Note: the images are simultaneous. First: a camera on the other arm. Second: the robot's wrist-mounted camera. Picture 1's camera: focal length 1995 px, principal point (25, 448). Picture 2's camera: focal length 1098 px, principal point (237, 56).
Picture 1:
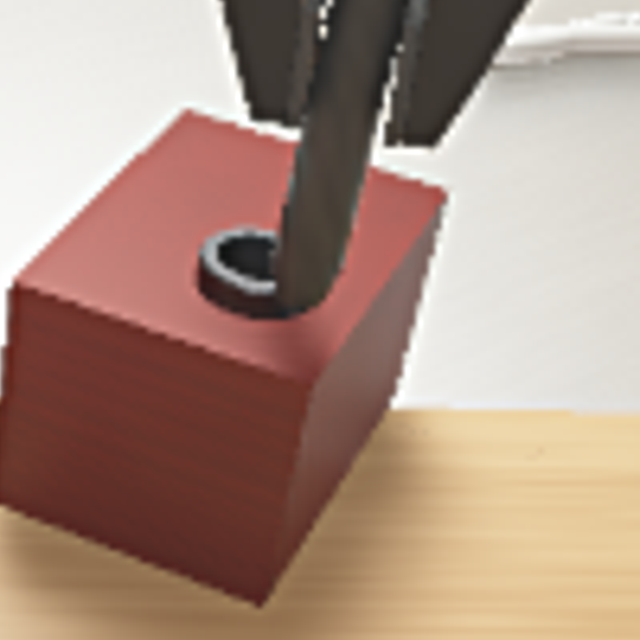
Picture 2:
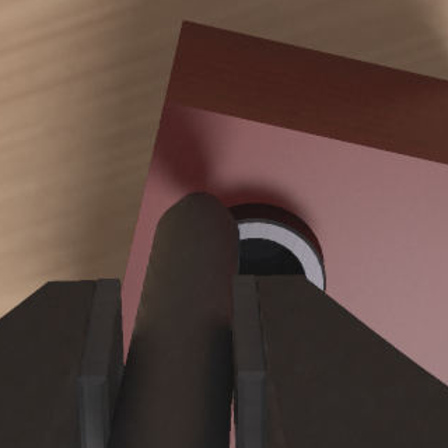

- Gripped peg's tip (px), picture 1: (298, 298)
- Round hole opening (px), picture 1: (260, 257)
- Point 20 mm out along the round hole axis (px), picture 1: (285, 133)
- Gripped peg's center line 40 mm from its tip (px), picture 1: (361, 33)
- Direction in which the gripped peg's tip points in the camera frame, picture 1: [-0.12, 0.79, 0.60]
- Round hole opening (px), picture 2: (255, 285)
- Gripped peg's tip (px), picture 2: (200, 216)
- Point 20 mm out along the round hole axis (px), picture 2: (256, 376)
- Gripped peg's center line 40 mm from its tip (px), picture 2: (173, 413)
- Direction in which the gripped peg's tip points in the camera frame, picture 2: [0.02, -0.28, 0.96]
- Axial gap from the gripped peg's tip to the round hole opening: 0 mm
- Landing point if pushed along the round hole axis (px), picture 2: (200, 216)
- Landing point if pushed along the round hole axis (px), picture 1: (298, 299)

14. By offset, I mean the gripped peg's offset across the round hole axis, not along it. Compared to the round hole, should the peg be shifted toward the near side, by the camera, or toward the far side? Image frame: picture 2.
Toward the far side, 9 mm.

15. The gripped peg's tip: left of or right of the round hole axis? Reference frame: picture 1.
Right
